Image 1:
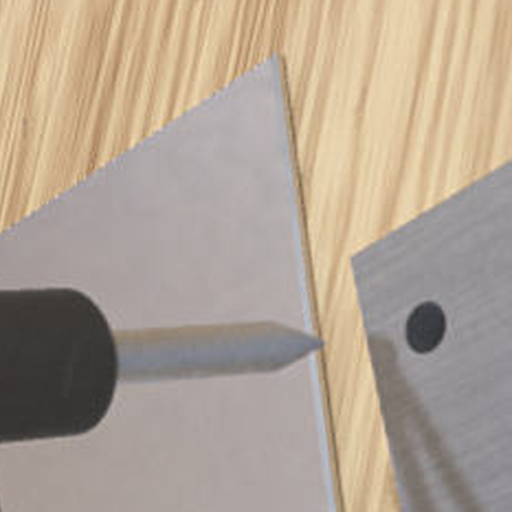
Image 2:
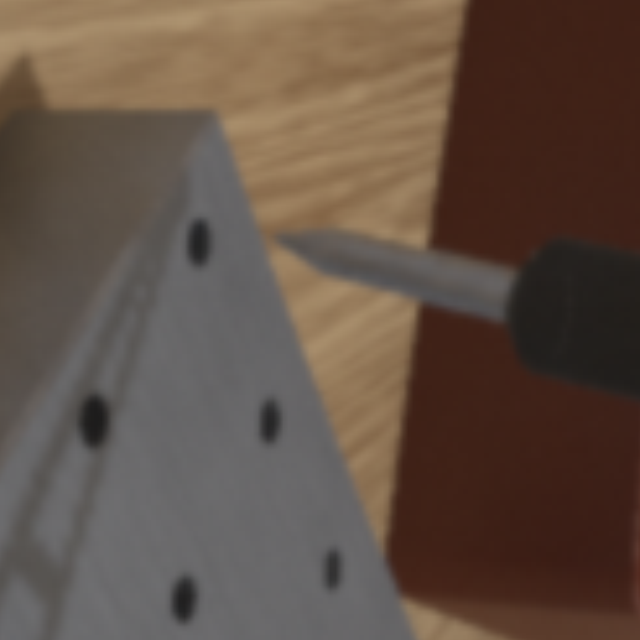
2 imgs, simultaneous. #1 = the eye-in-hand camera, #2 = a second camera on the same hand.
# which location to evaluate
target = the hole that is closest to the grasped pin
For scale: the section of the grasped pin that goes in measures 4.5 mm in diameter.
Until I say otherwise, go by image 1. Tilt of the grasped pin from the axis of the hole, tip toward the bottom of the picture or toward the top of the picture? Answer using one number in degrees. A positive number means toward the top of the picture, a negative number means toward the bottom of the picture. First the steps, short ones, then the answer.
Tip at [322, 342]
30 mm back along its center line: [66, 361]
If it were straight, that would be at [49, 263]
The difference has a component of 87.6 px toward the bottom of the picture
At about 12.59 px/mm, that's 87.6 / 12.59 = 7.0 mm
Its rear end leans asin(7.0 / 30) = 13° that way, so its tip points toward the top of the picture
Answer: 13
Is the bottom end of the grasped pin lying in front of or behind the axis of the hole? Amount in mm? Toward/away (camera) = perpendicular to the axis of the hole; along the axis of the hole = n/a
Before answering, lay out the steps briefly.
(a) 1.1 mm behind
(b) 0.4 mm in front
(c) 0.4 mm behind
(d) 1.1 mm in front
Image 1: tip at [322, 342], hole at [425, 327]
Image 2: tip at [274, 236], hole at [199, 242]
Let g be the gap along the axis, d the offset away from image 1's camera, and s the offset downward in image 1
s ≈ 3.9 mm
In image 1 it looks 7.9 mm out along the axis: 0.7 g + 0.71 d - 0.01 s = 7.9
In image 2 it looks -0.8 mm across the axis (down is positive): -1.0 d + 0.08 s = -0.8
Solving: g = 10.2 mm, d = 1.1 mm
Answer: a
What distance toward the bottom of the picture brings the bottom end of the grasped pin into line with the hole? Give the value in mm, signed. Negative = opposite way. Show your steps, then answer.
Tip at [322, 342], hole at [425, 327]
Gap along the axis ≈ 10.2 mm
Pushed straight in, it lands at [404, 366]
Its miss has a component of 43.4 px toward the bottom of the picture
Scale that way ≈ 11.08 px/mm
Offset = 43.4 / 11.08 = 3.9 mm
Answer: -3.9
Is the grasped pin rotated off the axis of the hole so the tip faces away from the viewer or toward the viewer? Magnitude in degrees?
Away, 9 degrees
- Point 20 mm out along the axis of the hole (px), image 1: [259, 276]
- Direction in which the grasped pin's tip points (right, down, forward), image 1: [0.81, 0.02, 0.58]
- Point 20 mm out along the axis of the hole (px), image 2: [389, 249]
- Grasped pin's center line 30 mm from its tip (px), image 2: [551, 305]
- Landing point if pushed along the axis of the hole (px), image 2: [178, 233]
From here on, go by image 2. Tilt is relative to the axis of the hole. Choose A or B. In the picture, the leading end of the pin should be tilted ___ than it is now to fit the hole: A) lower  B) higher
A
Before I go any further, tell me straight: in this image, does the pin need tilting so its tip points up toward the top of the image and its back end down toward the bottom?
No
